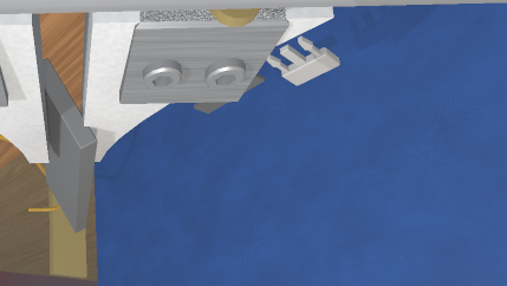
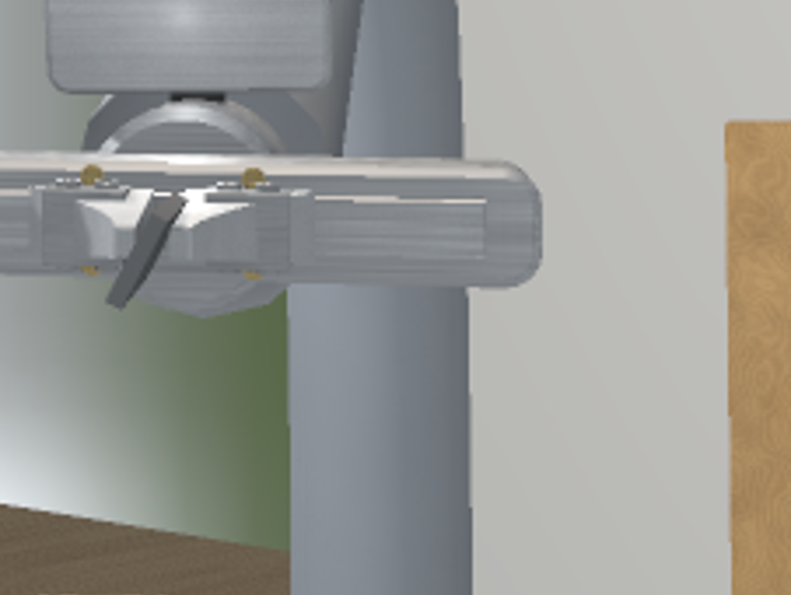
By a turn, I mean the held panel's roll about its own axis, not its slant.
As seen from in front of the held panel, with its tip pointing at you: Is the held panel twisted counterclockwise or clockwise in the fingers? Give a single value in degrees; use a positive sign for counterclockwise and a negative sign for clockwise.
-28
